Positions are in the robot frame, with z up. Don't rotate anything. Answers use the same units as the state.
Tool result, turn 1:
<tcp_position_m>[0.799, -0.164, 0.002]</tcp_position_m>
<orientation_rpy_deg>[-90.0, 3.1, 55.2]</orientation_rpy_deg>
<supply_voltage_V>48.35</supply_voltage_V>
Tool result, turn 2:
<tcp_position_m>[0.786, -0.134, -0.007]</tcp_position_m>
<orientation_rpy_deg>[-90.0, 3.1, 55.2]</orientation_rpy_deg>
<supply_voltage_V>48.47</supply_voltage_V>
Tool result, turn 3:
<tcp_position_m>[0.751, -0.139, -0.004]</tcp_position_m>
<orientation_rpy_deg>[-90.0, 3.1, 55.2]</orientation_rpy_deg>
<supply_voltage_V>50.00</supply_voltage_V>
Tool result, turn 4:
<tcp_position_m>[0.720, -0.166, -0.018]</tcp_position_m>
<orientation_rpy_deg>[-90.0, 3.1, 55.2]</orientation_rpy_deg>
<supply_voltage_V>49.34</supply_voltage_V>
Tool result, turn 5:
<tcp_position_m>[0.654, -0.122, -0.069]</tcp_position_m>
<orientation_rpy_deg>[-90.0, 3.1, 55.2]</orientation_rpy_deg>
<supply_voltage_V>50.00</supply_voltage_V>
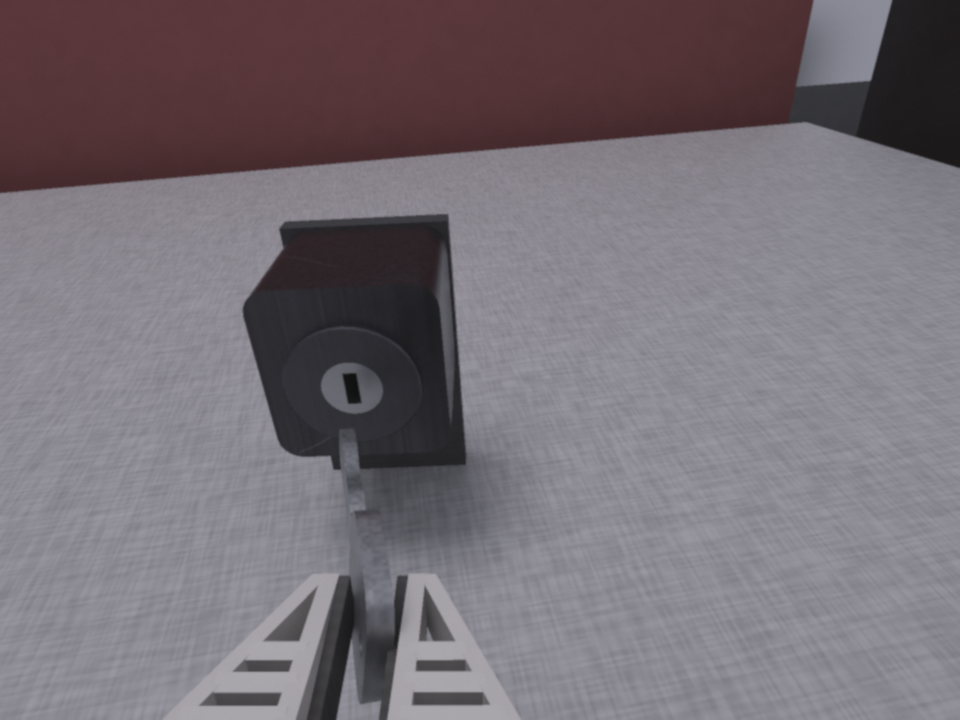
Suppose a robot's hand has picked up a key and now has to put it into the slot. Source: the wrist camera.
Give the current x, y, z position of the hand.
[0.654, -0.122, -0.069]
